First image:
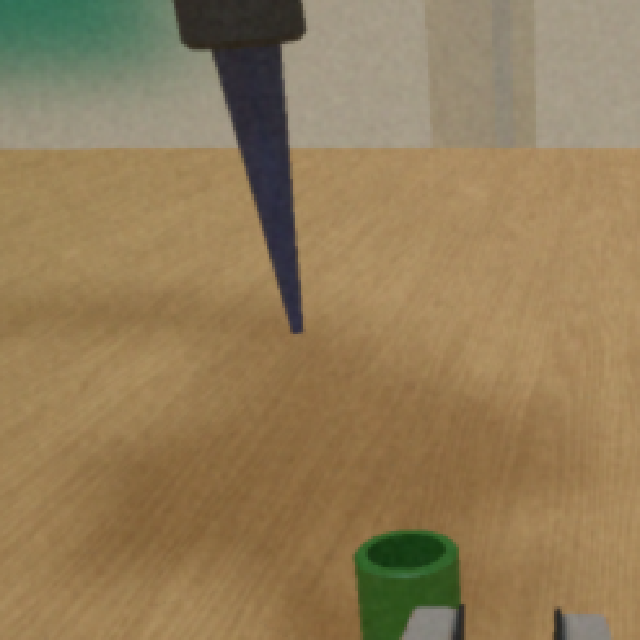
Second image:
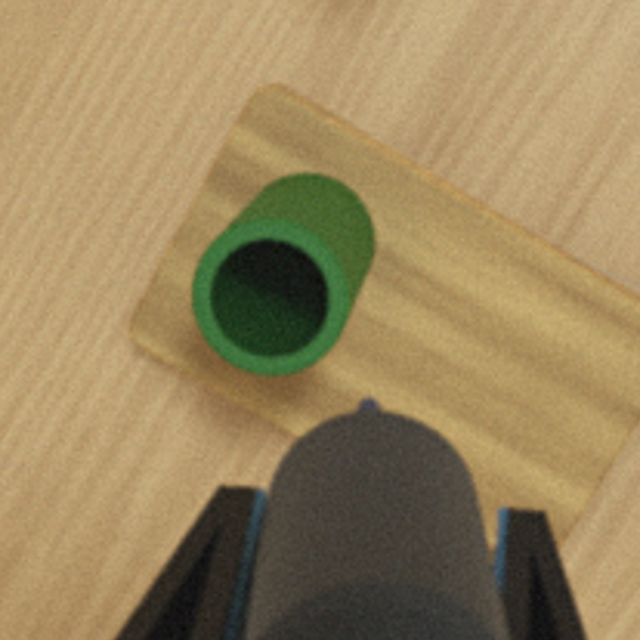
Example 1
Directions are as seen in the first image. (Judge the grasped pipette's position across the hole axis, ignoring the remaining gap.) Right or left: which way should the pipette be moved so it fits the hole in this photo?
right
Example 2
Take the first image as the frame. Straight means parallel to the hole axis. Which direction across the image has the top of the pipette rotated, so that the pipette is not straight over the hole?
Left
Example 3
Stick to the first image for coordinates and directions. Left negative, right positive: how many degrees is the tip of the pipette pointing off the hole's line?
4°
